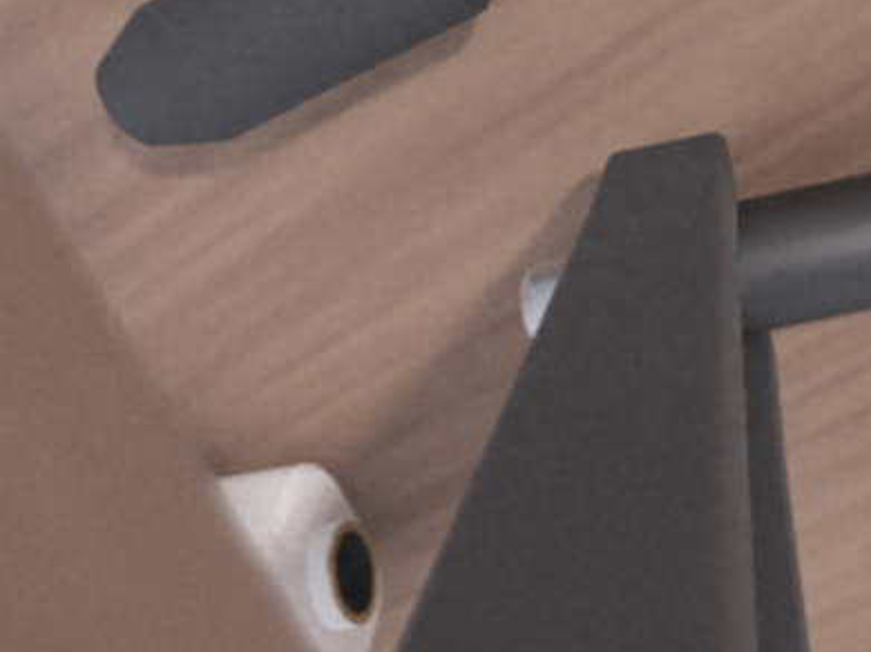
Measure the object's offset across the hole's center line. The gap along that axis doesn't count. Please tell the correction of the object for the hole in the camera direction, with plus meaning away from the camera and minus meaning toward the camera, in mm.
+20.1 mm
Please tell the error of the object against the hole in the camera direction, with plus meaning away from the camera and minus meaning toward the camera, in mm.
-20.1 mm
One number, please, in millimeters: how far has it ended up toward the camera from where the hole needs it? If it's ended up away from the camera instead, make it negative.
+20.1 mm
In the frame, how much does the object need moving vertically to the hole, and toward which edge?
26.2 mm, toward the bottom edge
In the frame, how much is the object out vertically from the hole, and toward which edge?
26.2 mm, toward the top edge
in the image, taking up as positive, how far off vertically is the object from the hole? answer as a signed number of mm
+26.2 mm
